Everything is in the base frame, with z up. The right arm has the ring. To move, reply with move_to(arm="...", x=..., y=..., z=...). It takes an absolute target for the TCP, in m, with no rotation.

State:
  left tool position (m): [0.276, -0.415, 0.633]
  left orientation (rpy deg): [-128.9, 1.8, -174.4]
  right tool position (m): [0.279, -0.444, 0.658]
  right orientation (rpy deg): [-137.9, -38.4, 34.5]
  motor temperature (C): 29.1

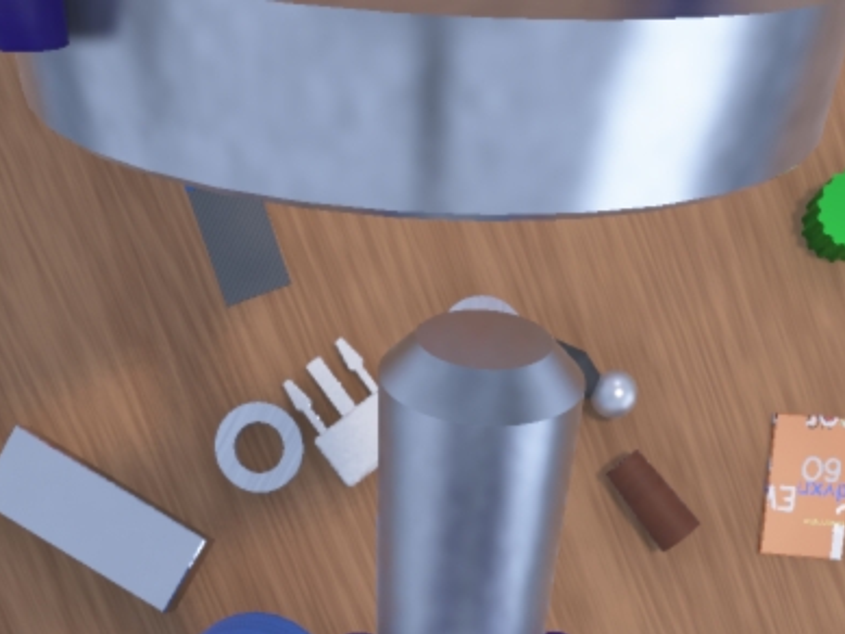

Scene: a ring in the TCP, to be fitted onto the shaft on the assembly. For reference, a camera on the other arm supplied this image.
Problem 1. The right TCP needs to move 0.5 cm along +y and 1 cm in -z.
move_to(arm="right", x=0.279, y=-0.439, z=0.648)
